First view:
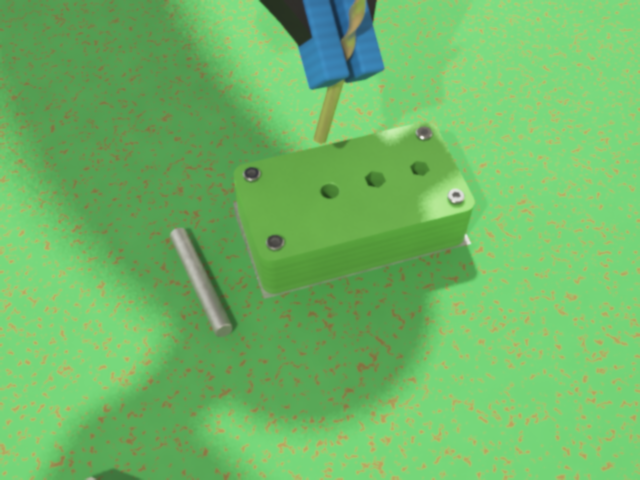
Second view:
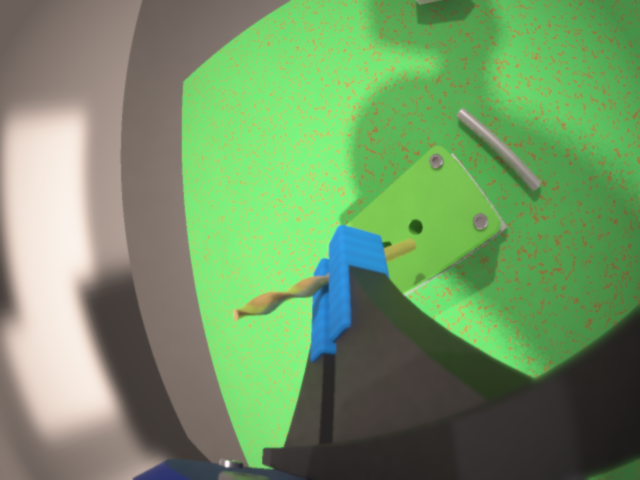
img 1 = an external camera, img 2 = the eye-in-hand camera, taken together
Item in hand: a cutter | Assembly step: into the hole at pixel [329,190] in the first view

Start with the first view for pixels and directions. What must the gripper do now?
Swing the cutter's rear end 12 degrees to the left and 9 degrees toward the viewer, pivoting on its leading end. Shift the cutter 3.5 mm to the right and 7.0 mm toward the viewer. Then guide it straight in.
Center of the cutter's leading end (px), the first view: (319, 140)
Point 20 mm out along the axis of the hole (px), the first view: (331, 149)
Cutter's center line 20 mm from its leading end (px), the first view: (334, 88)
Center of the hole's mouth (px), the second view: (415, 227)
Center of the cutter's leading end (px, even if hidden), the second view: (411, 244)
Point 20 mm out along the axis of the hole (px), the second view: (391, 226)
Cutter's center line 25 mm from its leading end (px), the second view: (358, 267)
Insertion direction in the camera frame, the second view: [0.68, -0.02, 0.73]
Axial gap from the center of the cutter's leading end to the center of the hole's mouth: 16.0 mm
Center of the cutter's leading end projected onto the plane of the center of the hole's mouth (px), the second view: (428, 243)
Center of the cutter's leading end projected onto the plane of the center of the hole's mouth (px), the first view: (319, 172)
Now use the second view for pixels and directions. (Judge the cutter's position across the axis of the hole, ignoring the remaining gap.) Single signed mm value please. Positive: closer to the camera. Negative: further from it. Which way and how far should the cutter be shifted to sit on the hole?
-5.1
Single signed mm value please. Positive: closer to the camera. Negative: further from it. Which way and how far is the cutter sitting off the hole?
5.1
